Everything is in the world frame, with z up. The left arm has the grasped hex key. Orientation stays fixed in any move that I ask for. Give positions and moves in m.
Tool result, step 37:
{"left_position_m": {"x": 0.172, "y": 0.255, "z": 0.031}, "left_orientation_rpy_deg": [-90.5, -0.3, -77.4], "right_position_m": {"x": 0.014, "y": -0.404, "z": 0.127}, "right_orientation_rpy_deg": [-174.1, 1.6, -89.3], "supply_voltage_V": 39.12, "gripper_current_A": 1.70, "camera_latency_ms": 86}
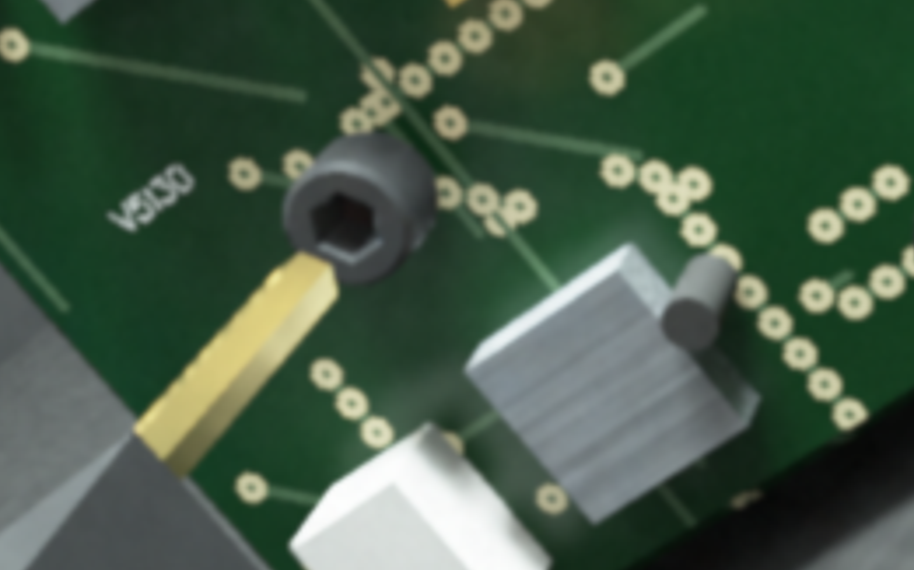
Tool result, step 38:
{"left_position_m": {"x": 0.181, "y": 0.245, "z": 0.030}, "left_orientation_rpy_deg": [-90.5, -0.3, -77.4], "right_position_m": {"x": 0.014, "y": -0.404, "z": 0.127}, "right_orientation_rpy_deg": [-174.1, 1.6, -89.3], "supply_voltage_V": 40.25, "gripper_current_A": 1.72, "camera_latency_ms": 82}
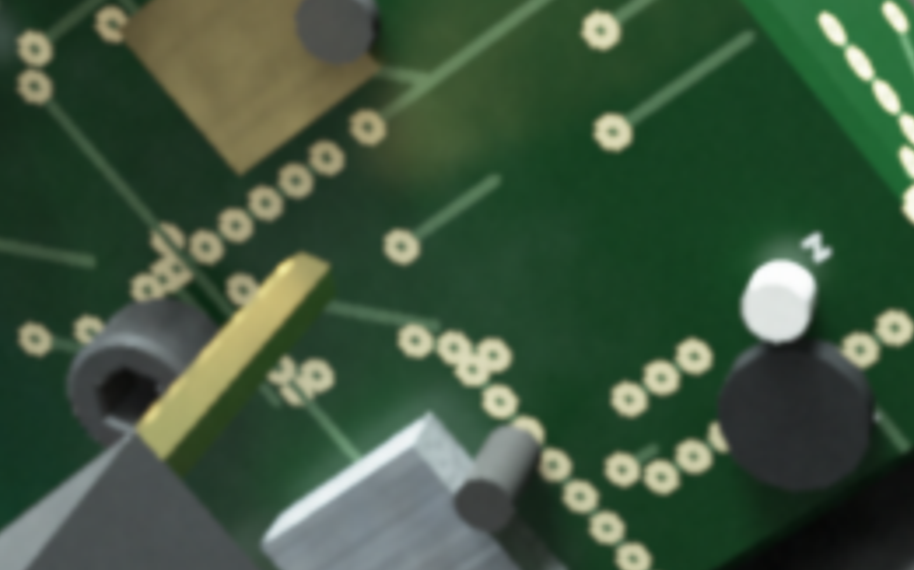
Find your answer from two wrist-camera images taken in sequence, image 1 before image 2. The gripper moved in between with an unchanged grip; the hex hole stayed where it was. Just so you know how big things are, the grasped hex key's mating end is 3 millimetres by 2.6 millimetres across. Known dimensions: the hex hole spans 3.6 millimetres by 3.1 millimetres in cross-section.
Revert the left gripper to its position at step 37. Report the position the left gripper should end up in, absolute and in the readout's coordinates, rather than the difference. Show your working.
Now at {"x": 0.181, "y": 0.245, "z": 0.030}
Move by {"x": -0.009, "y": 0.010, "z": 0.001}
x: 0.181 - 0.009 = 0.172
y: 0.245 + 0.010 = 0.255
z: 0.030 + 0.001 = 0.031
Final answer: {"x": 0.172, "y": 0.255, "z": 0.031}

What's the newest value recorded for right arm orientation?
[-174.1, 1.6, -89.3]
